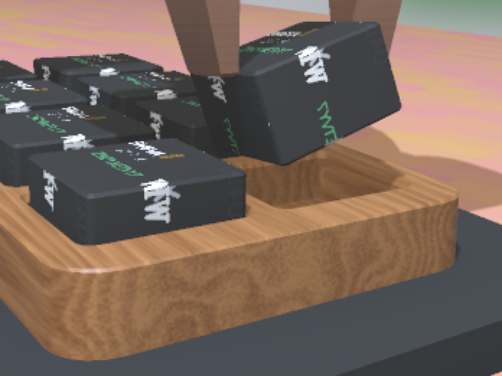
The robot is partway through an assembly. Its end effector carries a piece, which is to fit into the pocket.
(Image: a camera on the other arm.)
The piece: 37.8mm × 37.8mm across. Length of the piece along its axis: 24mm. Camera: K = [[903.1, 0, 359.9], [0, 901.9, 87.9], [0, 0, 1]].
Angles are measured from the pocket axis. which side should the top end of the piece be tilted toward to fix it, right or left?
right
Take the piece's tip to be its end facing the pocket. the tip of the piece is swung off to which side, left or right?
right
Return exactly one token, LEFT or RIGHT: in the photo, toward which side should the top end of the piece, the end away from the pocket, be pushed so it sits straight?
RIGHT
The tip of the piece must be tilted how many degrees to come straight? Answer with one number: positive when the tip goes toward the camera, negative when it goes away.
+4°
